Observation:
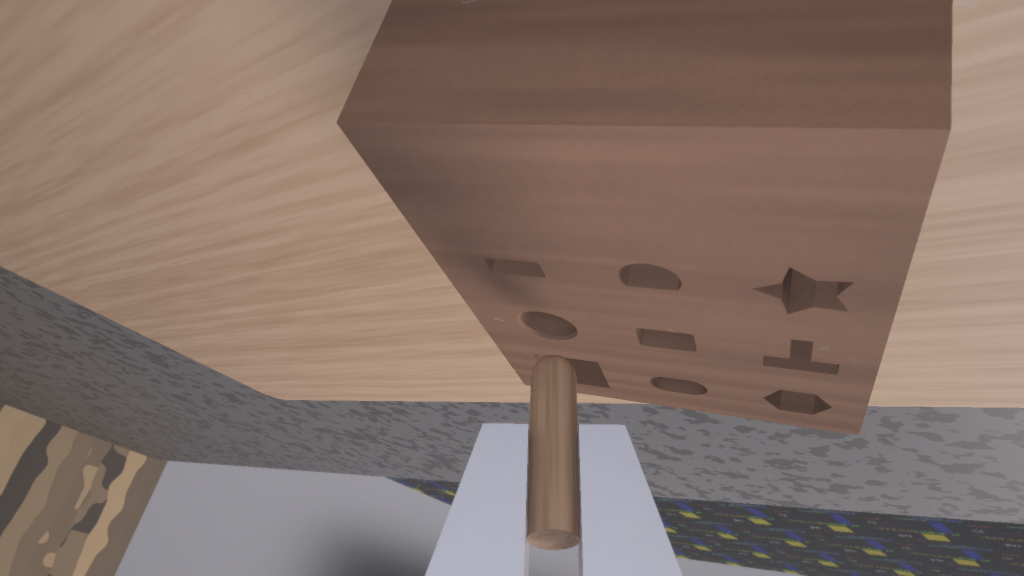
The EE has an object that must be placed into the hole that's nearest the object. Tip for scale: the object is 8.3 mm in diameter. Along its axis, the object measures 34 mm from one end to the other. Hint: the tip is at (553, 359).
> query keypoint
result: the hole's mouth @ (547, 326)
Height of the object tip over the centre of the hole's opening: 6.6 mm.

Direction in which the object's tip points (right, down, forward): [0.04, -0.76, 0.65]
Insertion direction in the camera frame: [0.26, -0.87, 0.42]
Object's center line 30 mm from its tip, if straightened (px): (511, 521)
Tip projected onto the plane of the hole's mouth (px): (561, 327)
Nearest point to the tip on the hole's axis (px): (538, 357)
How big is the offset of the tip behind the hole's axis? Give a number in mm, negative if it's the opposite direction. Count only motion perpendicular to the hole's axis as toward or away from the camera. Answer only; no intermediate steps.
-1.3
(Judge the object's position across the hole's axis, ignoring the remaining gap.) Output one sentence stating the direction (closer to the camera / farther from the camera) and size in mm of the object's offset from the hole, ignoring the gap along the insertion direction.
The object is 1.3 mm closer to the camera.
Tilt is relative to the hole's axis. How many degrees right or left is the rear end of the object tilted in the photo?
12° right.
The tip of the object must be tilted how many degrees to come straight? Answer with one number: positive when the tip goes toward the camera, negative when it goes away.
+15°
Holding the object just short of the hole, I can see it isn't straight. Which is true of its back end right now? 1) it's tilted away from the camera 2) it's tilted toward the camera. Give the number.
2
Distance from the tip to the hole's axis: 3.0 mm
